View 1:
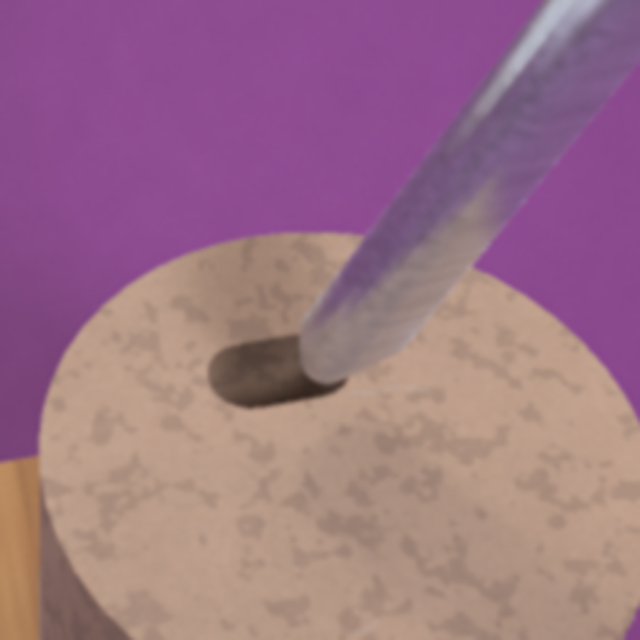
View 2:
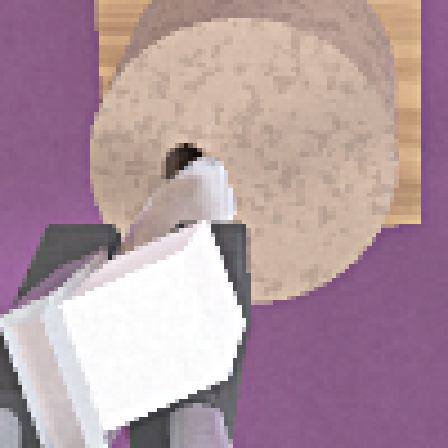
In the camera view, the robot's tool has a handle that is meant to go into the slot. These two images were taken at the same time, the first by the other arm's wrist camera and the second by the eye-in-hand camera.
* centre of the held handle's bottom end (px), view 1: [330, 362]
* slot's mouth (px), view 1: [278, 370]
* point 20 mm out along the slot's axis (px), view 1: [303, 216]
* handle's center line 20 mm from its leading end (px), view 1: [455, 204]
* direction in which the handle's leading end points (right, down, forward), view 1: [-0.39, 0.69, 0.61]
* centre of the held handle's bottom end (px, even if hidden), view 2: [214, 187]
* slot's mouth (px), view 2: [186, 179]
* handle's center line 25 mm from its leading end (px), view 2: [202, 202]
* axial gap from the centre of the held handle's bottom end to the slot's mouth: 7.1 mm
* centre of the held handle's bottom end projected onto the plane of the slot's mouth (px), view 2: [218, 168]
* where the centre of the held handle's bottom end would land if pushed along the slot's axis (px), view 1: [321, 413]

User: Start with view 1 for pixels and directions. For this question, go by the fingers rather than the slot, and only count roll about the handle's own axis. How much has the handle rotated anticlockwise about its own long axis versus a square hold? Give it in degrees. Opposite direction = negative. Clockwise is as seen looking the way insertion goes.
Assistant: 22.1

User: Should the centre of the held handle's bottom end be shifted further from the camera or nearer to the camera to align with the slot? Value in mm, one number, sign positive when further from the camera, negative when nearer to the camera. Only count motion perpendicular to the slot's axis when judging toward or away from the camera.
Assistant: 4.1

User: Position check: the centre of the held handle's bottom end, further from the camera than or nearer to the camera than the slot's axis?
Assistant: nearer

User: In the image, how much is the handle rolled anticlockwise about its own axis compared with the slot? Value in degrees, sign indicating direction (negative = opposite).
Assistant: 21.5

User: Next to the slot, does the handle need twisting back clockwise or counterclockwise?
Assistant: clockwise

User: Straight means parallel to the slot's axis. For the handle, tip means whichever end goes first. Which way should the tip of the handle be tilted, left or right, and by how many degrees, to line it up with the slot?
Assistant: Right, 21.3 degrees

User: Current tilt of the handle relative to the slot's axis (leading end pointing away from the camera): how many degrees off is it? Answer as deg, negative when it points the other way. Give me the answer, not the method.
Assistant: -8.2

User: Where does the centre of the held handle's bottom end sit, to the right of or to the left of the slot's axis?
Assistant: right

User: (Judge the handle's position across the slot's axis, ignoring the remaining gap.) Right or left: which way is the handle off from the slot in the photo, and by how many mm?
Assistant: Right, 4.4 mm

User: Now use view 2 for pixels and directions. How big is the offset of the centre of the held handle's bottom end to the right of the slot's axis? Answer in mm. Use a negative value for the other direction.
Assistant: 4.9

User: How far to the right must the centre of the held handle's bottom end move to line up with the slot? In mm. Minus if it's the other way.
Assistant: -4.9
